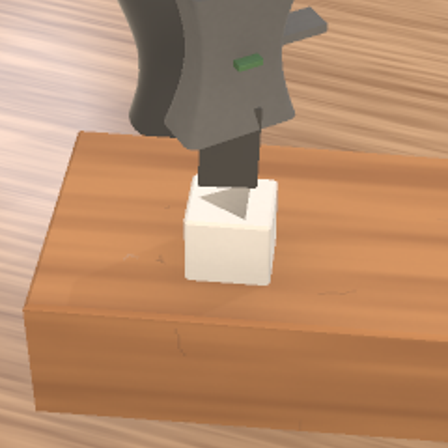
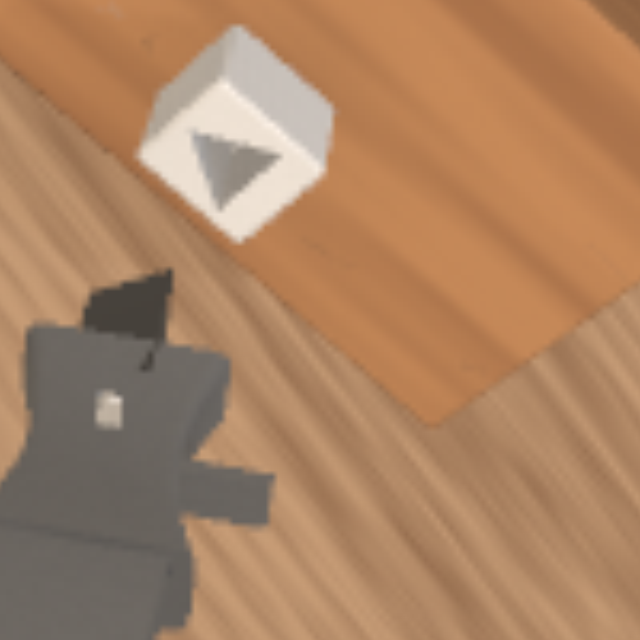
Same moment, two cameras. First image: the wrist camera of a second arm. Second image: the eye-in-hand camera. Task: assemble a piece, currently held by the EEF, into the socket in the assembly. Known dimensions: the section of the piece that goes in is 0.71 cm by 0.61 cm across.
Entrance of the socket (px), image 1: (231, 199)
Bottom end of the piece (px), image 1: (227, 176)
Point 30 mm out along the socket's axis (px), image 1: (232, 2)
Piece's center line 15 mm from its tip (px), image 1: (232, 76)
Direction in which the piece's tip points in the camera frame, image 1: [-0.10, 0.74, 0.67]
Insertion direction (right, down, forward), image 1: [-0.06, 0.75, 0.66]
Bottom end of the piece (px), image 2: (143, 300)
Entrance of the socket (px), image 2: (229, 165)
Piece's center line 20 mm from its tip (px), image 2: (99, 476)
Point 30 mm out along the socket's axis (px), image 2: (170, 397)
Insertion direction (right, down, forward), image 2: [0.24, -0.47, 0.85]
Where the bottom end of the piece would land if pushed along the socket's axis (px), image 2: (164, 227)
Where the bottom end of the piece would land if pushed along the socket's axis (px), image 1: (227, 240)
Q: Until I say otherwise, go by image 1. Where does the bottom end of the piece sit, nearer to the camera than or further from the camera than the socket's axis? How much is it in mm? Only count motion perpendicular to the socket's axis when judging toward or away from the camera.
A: 7.9 mm nearer
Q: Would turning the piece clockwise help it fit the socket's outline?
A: Yes.
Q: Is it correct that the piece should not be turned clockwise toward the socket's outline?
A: No
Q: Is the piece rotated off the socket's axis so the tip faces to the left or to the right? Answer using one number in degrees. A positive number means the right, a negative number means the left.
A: -2
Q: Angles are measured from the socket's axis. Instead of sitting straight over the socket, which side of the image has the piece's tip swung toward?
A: Left
